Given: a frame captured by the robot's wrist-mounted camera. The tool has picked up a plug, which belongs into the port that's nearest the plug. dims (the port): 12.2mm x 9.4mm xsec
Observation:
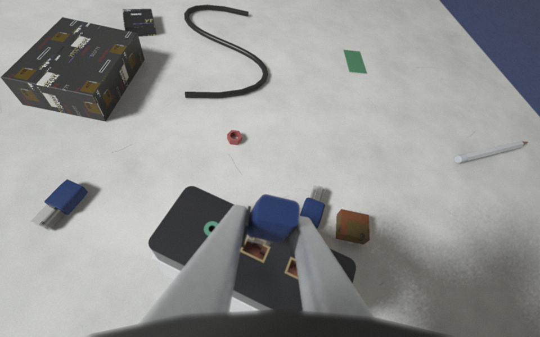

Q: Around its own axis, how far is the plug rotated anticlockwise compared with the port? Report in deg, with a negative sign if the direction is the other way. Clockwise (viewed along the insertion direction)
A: 16

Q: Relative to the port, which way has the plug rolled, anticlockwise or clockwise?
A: Anticlockwise
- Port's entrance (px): (255, 249)
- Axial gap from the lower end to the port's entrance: 17 mm

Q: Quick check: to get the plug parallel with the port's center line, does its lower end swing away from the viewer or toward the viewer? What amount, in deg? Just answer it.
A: Toward, 1°
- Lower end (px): (258, 236)
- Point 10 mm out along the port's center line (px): (257, 243)
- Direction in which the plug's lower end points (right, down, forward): [-0.25, 0.48, 0.84]
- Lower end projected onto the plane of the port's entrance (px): (255, 247)

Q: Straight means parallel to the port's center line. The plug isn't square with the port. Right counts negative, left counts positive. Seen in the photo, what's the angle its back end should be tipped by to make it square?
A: 7°
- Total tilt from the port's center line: 7°
